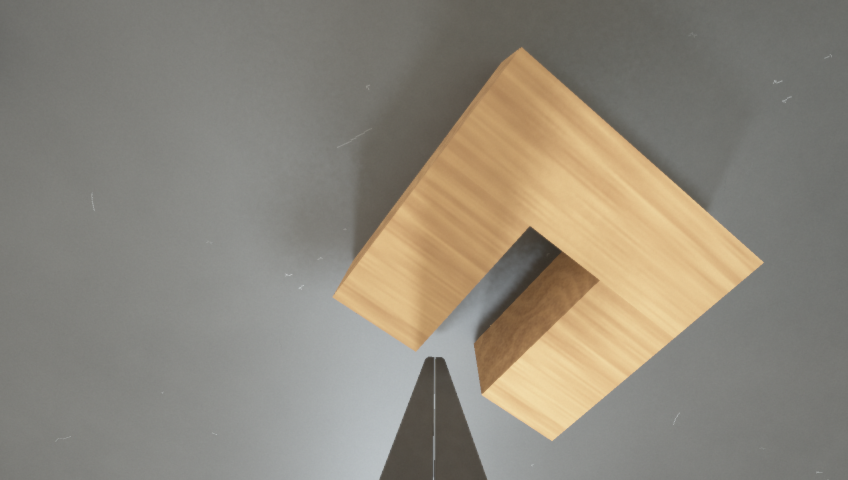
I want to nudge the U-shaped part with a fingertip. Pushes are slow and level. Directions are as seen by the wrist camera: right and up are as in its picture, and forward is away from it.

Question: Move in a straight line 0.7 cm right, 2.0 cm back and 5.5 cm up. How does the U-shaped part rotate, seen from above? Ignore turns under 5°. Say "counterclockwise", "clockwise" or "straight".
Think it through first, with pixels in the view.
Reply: The push goes from [434, 361] to [460, 191].
In the view, it goes mostly up.
The center of mass is at [535, 253].
The push's line passes left of the center of mass.
Pushing up, left of the center of mass, turns it clockwise.
Answer: clockwise

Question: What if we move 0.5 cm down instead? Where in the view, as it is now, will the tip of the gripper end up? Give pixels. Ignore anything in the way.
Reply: [434, 377]
